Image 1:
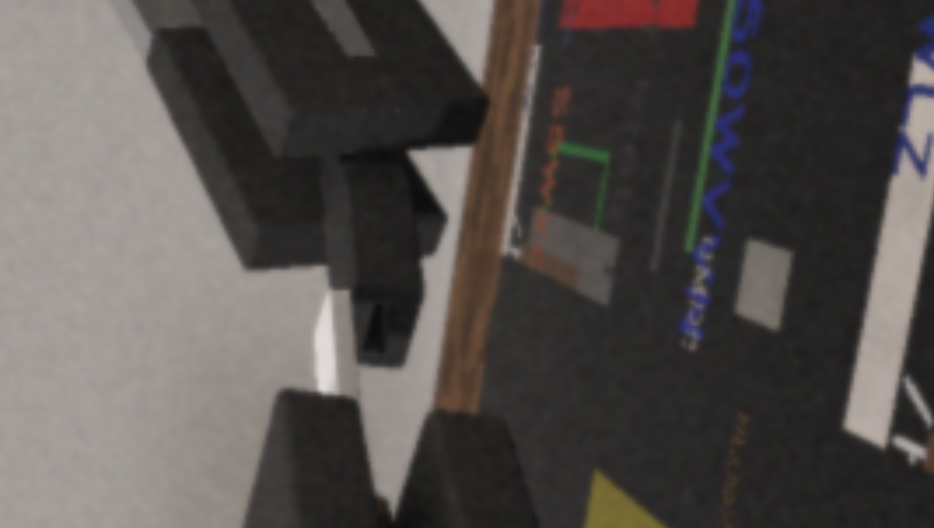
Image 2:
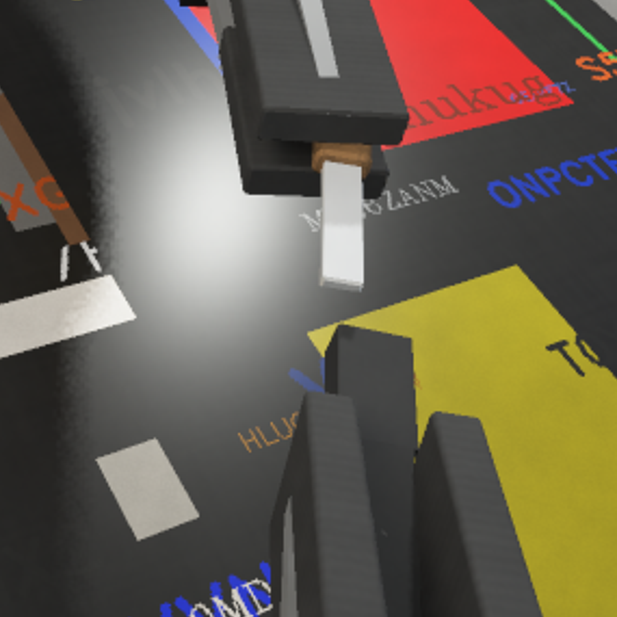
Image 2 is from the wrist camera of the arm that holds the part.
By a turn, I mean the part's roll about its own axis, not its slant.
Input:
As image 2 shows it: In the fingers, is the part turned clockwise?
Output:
Yes
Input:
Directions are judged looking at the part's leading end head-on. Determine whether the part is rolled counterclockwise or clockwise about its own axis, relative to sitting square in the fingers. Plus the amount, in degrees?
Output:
Counterclockwise, 3°
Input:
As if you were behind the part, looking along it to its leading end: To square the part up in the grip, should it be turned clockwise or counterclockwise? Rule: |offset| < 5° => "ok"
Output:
ok
